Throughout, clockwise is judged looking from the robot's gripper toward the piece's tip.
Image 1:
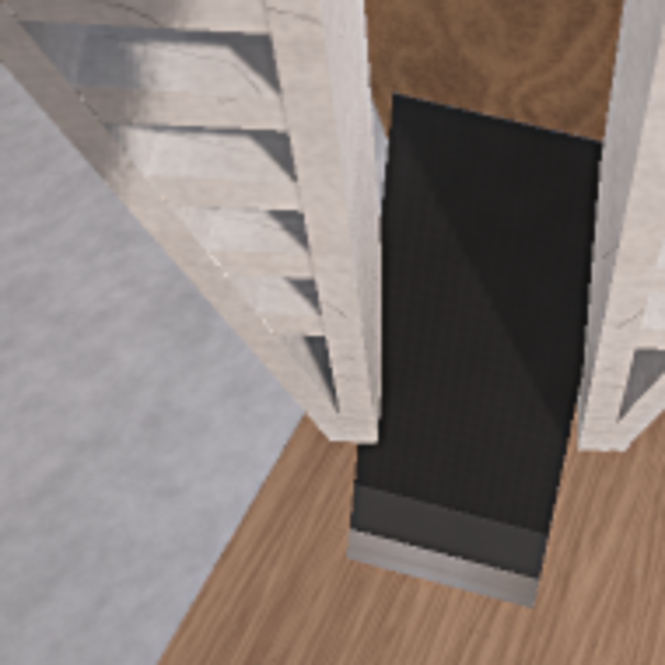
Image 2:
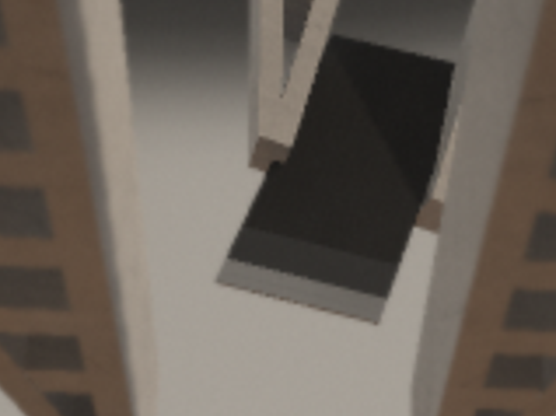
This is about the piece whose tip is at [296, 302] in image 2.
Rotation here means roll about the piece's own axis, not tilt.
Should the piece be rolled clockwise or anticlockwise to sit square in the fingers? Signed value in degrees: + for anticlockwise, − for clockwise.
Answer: 14
